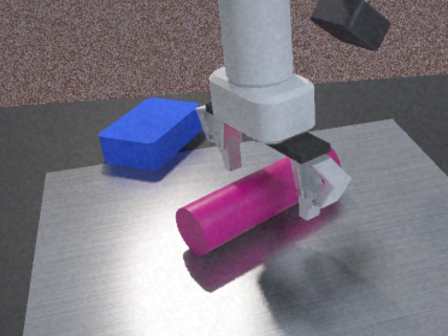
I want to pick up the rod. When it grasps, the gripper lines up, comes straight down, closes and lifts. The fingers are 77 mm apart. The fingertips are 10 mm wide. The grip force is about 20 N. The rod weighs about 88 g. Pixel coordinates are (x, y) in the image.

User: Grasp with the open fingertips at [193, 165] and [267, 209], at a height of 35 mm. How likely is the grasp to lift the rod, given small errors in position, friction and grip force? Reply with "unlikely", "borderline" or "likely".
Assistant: unlikely
